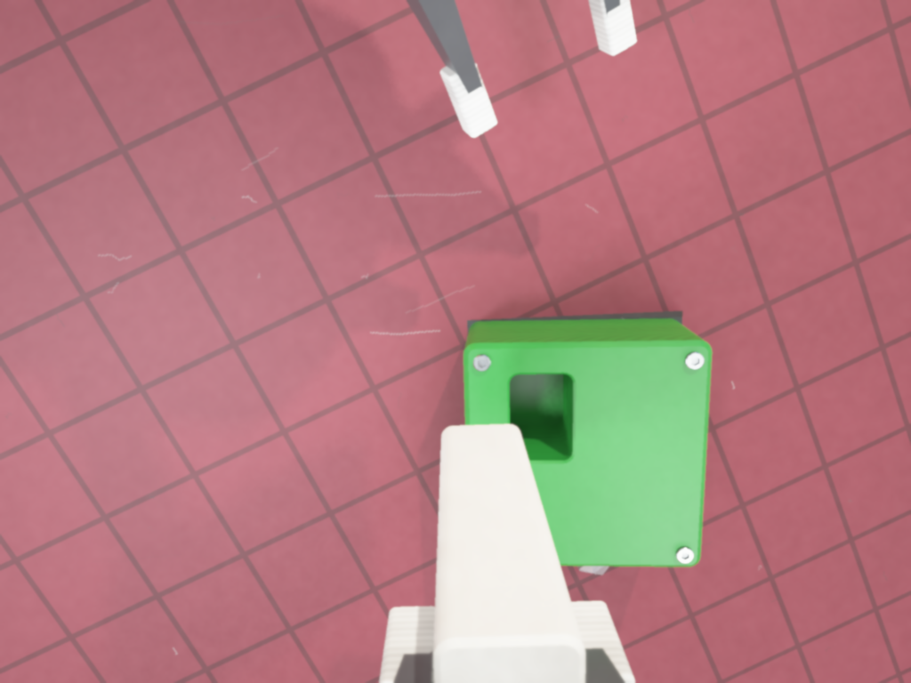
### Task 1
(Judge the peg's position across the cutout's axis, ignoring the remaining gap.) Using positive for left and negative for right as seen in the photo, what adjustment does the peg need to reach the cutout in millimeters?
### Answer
-16.5 mm
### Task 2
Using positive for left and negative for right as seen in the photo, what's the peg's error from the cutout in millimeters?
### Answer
+16.5 mm
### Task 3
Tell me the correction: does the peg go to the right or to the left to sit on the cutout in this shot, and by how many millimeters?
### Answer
To the right, 16.5 millimeters
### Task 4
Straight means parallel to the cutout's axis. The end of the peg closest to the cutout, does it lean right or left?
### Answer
It leans left.
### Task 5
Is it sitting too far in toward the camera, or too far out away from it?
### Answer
Too far in toward the camera
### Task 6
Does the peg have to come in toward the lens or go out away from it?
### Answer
out
